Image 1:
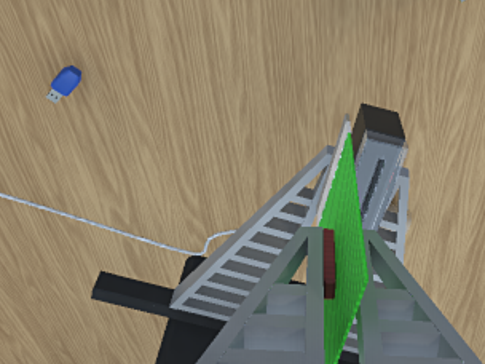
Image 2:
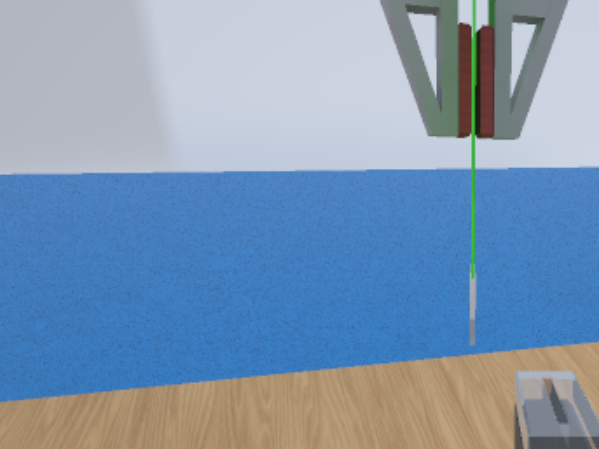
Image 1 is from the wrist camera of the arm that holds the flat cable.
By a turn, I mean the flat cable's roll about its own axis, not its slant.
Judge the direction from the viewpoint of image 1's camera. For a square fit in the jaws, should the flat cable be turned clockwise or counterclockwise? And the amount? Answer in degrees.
12 degrees counterclockwise

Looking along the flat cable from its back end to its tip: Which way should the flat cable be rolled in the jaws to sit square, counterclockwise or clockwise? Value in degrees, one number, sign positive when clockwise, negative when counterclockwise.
-12
